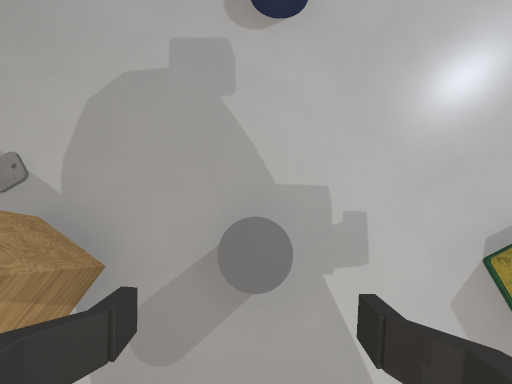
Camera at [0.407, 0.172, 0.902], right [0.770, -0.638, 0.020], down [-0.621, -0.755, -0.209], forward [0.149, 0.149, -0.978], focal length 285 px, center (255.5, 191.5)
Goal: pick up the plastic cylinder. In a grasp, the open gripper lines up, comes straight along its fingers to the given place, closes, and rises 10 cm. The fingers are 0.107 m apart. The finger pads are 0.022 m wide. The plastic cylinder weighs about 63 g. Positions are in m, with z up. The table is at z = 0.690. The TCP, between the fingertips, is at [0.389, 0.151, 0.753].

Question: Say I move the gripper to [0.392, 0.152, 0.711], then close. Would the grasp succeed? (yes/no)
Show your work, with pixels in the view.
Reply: Open fingertips: [166, 291] and [334, 296]
Their height above the table: 0.021 m
Way in: clear.
The fingers overlap it by 0.026 m from their tips.
They meet a corner or a slope.
That's too steep for friction to hold.
Answer: no
